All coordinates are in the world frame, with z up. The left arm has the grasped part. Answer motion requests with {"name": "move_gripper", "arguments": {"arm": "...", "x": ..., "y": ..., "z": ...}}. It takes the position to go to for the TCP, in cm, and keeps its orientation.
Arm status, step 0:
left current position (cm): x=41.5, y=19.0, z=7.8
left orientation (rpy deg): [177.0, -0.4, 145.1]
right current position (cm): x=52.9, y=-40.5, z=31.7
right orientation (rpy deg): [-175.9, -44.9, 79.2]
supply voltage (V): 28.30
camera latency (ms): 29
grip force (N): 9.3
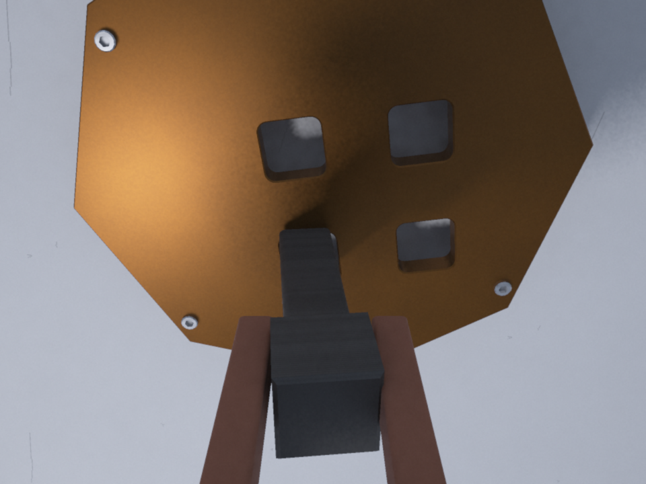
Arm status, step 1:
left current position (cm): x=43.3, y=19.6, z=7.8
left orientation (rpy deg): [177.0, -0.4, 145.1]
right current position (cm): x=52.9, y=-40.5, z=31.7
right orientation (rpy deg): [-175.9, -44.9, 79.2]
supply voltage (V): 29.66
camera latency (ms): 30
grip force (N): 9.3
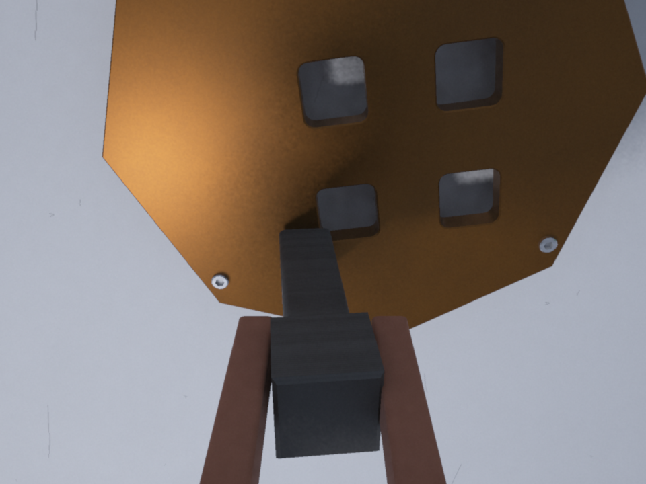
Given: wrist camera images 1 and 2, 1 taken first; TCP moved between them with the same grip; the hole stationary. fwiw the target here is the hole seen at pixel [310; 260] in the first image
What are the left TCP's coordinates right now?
x=43.3, y=19.6, z=7.8

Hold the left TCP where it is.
{"name": "move_gripper", "arguments": {"arm": "left", "x": 43.3, "y": 19.6, "z": 7.8}}
